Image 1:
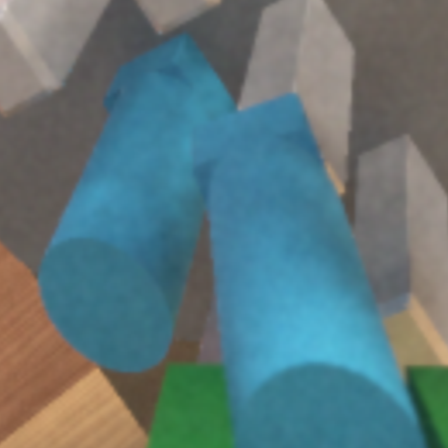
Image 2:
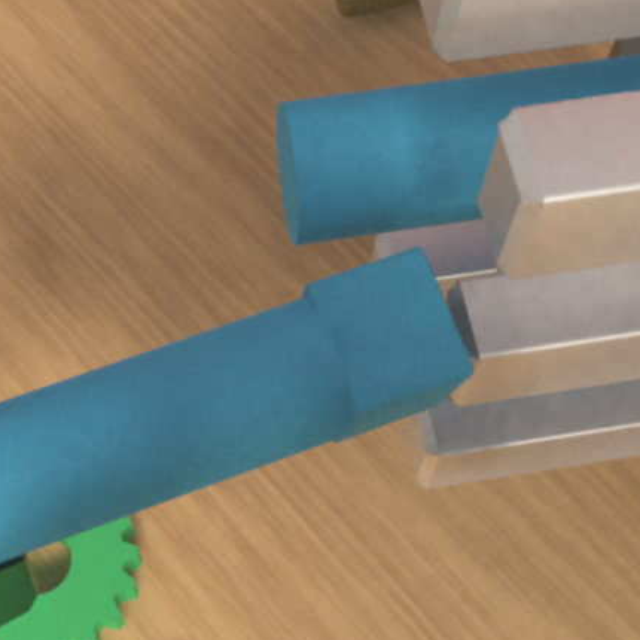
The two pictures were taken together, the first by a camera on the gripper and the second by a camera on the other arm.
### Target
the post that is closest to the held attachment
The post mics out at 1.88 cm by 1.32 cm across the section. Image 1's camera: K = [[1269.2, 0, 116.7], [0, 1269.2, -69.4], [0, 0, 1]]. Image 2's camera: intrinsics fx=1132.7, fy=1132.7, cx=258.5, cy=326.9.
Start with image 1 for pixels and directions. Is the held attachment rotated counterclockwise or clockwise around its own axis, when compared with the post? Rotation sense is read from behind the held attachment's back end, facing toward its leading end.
clockwise

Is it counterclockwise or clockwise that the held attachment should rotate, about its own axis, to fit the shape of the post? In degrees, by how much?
12° counterclockwise

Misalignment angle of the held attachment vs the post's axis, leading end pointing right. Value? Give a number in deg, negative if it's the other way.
-9

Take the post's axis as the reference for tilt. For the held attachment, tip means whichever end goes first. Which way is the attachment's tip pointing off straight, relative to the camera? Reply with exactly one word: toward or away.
away

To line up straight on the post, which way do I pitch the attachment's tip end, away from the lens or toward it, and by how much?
Toward the lens, 8°

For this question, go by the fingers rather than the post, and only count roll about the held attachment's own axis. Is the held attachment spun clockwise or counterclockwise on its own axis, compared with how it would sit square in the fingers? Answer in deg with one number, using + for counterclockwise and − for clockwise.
+21
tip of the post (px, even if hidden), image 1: (286, 170)
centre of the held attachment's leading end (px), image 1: (267, 174)
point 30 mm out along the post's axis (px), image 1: (271, 264)
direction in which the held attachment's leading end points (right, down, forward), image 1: [0.03, -0.20, 0.98]
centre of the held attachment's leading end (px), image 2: (428, 330)
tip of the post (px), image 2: (447, 347)
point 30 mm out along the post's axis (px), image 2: (253, 376)
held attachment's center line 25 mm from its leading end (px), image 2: (275, 384)
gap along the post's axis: 3 mm
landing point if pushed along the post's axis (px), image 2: (445, 327)
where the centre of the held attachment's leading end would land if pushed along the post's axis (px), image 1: (268, 166)
